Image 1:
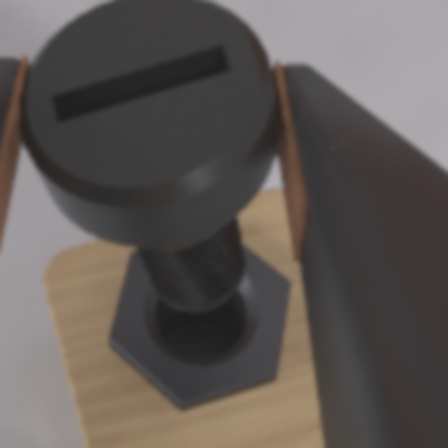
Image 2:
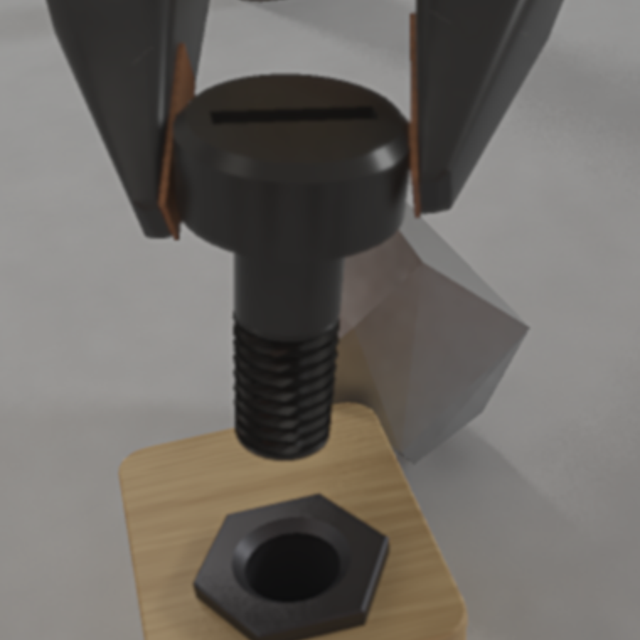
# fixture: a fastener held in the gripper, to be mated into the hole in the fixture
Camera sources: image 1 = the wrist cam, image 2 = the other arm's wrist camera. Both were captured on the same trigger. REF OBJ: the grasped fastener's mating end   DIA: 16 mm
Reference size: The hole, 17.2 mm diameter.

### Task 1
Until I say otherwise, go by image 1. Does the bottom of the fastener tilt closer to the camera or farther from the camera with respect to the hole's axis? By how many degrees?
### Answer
Farther, 1 deg

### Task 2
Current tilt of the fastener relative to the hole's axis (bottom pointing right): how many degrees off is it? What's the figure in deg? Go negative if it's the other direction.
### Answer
8

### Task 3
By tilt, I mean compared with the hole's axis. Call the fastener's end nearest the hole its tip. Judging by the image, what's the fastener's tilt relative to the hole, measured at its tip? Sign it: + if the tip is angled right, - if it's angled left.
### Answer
8°

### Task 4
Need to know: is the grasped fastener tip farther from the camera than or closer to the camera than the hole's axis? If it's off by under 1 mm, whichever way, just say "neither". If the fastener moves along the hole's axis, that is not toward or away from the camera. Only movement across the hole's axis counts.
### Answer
Closer

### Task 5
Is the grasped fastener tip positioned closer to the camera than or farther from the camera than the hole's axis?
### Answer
Closer

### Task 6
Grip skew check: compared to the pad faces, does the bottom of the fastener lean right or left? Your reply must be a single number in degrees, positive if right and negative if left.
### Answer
11
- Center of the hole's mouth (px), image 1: [201, 309]
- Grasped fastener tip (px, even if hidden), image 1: [197, 266]
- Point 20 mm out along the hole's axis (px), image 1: [202, 261]
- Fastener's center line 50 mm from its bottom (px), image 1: [141, 85]
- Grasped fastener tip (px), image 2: [282, 432]
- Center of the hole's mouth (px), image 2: [291, 558]
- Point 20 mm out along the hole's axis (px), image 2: [278, 473]
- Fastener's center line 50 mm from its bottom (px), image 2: [294, 118]
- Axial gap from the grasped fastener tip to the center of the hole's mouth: 26 mm
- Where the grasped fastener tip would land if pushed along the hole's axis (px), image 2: [298, 544]
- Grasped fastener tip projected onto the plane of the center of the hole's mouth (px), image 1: [196, 327]
